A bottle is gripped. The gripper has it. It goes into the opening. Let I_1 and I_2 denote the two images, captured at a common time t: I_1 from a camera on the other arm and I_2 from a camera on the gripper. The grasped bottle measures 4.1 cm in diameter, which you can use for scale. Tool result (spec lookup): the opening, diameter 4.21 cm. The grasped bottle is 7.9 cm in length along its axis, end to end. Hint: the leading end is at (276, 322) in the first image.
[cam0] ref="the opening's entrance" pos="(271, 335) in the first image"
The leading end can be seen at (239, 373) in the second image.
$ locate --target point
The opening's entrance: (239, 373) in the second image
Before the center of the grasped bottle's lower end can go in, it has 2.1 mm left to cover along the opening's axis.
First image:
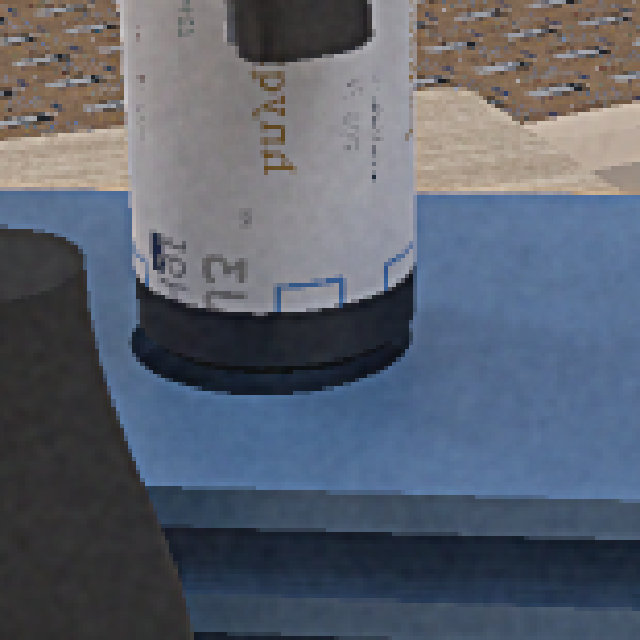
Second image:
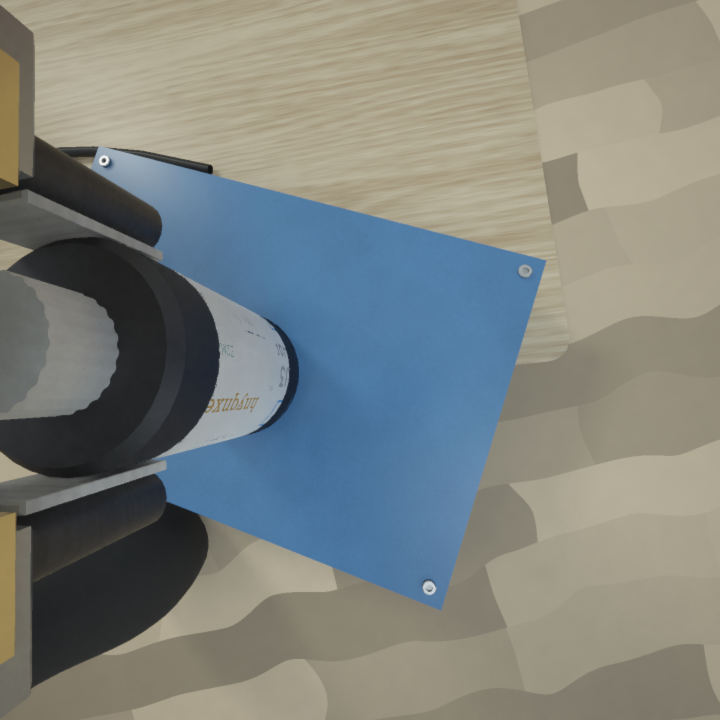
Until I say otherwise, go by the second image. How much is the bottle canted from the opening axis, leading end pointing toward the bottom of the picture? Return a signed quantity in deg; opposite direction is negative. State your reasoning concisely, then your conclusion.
Leading end at (239, 373)
50 mm back along its center line: (135, 361)
If it were straight, that would be at (135, 361)
The difference has a component of 0.0 px toward the top of the picture
At about 4.82 px/mm, that's 0.0 / 4.82 = 0.0 mm
Its rear end leans asin(0.0 / 50) = 0° that way
So: 0
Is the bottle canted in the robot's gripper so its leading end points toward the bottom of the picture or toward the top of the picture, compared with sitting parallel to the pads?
Down
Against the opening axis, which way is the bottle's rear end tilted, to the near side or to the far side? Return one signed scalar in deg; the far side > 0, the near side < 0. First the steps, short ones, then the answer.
If it were straight, the bottle would be seen about 25° from end-on
It's seen about 25° from end-on
Its rear end leans 25 - 25 = 0°
So: 0
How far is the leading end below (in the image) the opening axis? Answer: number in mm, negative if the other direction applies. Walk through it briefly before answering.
Leading end at (239, 373), opening at (239, 373)
Gap along the axis ≈ 2.1 mm
Pushed straight in, it lands at (241, 374)
Its miss has a component of 0.2 px toward the bottom of the picture
Scale that way ≈ 2.92 px/mm
Offset = 0.2 / 2.92 = 0.1 mm
So: 0.1
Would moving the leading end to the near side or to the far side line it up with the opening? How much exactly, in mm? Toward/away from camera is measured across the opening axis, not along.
Far side, 0.9 mm
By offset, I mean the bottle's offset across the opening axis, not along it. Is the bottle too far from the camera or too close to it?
Too close to the camera, by 0.9 mm.
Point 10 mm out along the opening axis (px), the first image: (269, 272)
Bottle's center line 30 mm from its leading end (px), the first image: (270, 127)
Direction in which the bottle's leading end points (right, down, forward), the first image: [0.03, 0.90, 0.42]
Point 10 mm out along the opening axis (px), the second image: (225, 371)
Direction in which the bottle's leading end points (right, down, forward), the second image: [0.12, 0.09, 0.99]
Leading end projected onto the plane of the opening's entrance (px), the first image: (277, 335)
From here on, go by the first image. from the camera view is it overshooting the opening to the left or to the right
to the right
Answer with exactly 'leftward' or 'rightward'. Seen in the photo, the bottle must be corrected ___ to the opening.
leftward
